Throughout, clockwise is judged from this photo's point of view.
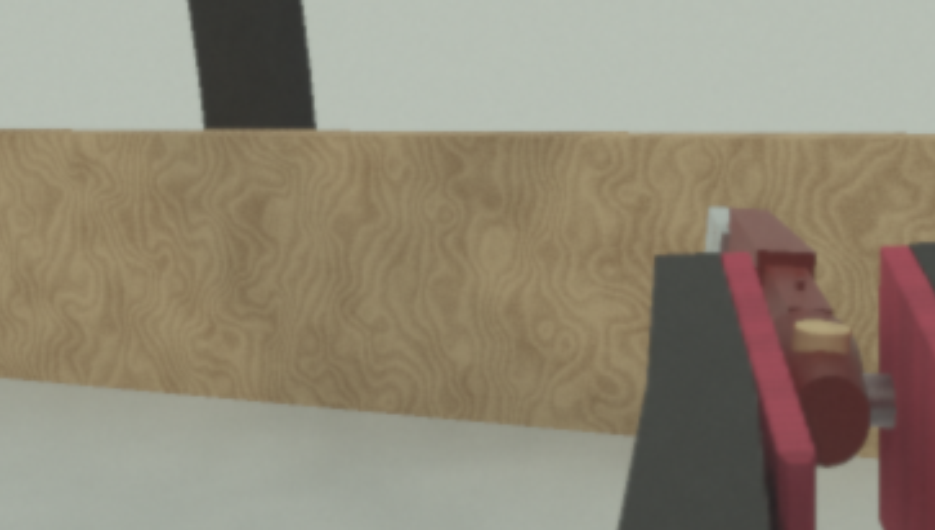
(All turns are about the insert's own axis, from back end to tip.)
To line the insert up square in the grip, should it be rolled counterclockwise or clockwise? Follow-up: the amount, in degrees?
Counterclockwise, 6 deg
